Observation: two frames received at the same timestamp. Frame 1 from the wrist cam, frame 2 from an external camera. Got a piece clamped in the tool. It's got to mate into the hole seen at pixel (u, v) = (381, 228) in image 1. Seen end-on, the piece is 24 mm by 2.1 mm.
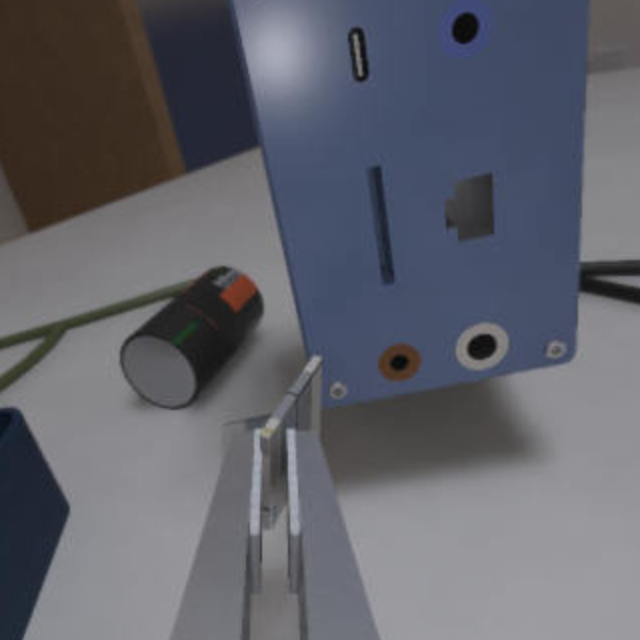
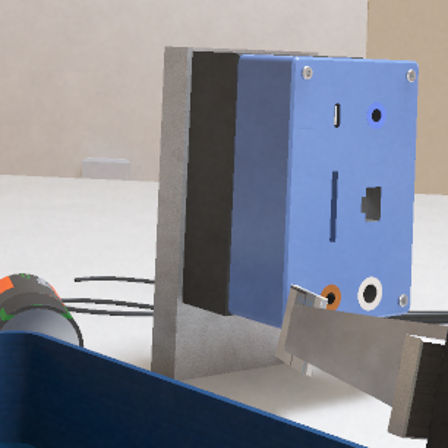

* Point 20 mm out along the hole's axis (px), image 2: (372, 213)
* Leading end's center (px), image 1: (316, 400)
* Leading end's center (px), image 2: (285, 320)
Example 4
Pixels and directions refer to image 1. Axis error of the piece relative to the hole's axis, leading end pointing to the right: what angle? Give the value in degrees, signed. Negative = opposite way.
21.3
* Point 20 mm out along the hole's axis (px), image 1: (400, 259)
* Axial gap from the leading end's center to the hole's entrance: 1 mm
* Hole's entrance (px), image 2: (333, 206)
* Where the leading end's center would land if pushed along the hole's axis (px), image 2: (284, 319)
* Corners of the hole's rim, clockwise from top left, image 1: (366, 168), (380, 165), (395, 283), (382, 286)
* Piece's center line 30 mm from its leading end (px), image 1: (269, 479)
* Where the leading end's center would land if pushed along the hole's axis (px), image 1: (316, 398)
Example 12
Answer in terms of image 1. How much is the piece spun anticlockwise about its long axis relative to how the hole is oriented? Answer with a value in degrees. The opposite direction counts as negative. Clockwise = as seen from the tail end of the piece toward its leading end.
-12.6
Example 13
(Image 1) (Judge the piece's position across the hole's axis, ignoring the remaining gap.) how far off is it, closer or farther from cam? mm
farther, 35 mm
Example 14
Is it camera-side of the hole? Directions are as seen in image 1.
No.
